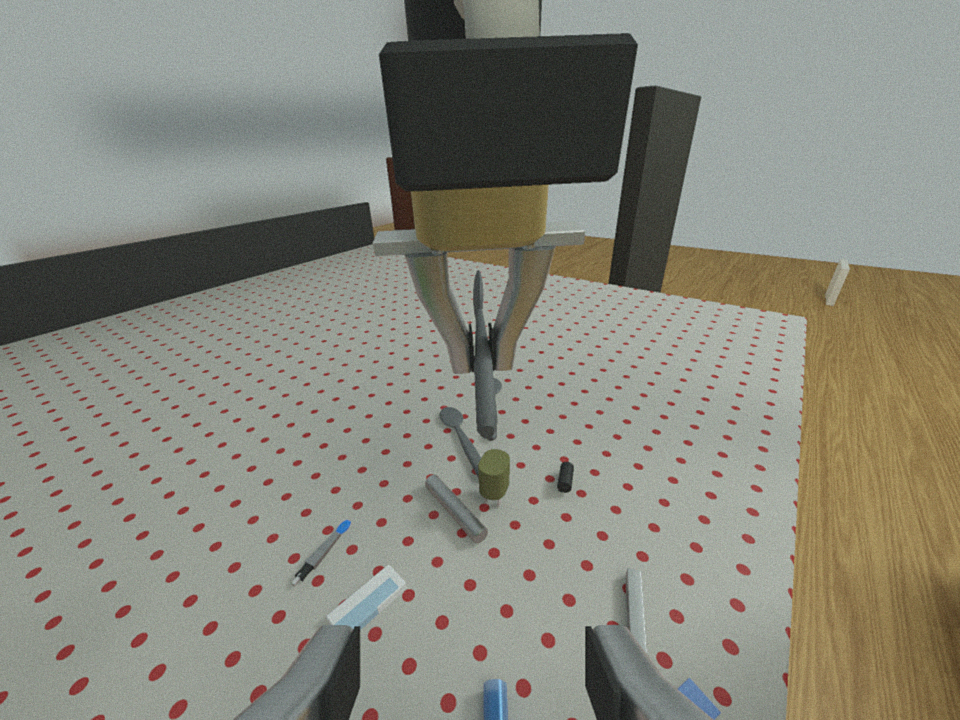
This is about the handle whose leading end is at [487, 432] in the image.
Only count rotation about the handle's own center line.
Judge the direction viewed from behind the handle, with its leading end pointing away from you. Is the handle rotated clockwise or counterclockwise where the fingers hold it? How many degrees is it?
5° counterclockwise
